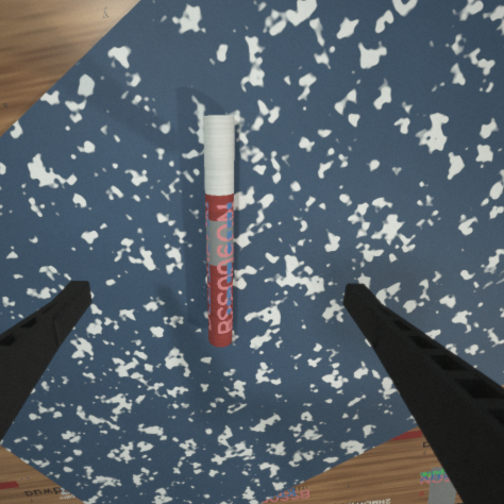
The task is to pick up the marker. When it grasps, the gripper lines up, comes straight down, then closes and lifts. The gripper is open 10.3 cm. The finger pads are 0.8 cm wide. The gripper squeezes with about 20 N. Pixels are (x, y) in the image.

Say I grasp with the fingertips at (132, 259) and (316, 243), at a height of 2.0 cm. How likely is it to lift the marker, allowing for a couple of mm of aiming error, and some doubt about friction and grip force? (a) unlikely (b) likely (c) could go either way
a
